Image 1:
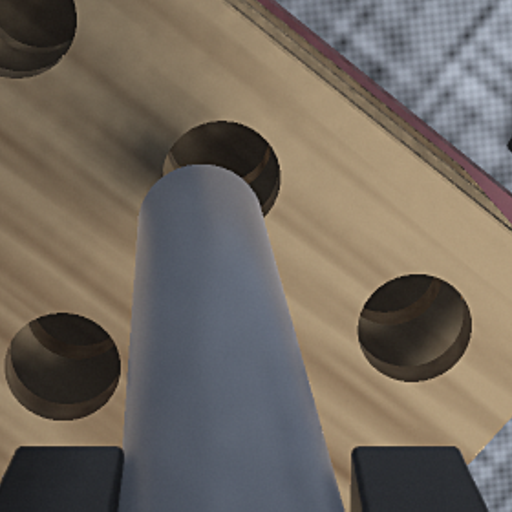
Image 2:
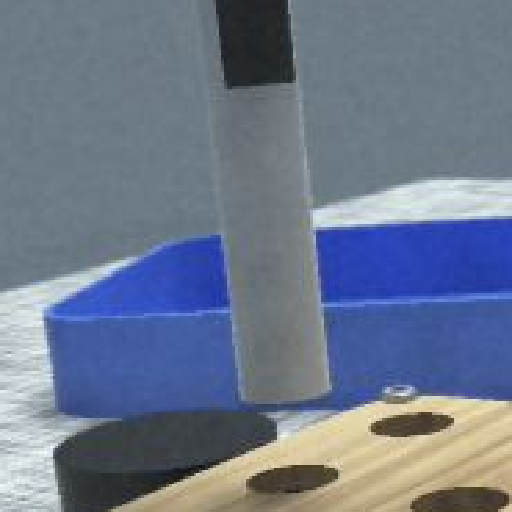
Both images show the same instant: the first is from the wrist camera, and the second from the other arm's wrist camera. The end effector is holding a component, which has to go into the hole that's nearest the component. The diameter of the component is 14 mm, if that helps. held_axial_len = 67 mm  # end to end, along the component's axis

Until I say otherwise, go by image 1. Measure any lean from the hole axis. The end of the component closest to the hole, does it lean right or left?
It leans left.
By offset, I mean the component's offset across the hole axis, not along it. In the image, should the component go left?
No
